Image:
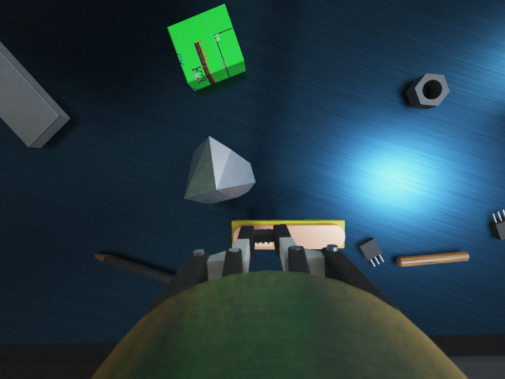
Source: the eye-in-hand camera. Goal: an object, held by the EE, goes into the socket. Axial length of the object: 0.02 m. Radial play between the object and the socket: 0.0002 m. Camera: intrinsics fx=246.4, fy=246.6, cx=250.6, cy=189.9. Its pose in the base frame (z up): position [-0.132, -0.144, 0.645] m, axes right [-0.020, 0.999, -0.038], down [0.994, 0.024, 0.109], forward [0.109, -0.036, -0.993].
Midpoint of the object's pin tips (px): (263, 229)
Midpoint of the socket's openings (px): (263, 242)
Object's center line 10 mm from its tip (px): (263, 233)
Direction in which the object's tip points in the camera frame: [0.04, -0.11, 0.99]
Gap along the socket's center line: 1.5 mm
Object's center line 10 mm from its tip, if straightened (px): (263, 233)
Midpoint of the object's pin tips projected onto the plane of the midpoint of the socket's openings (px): (263, 228)
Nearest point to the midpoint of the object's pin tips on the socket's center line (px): (263, 243)

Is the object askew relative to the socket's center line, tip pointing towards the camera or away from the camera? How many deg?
0.0 deg

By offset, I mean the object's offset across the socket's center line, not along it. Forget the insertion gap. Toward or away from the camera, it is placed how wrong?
Too much toward the camera

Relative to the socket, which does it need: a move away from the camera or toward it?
away

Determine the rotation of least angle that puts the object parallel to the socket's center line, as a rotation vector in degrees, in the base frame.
[0, 0, 0]

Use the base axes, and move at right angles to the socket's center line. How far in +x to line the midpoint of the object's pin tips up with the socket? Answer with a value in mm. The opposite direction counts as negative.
+9.3

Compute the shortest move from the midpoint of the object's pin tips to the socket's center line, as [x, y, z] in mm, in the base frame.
[9.3, -0.2, 0.0]

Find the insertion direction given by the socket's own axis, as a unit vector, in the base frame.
[0.00, 0.00, -1.00]
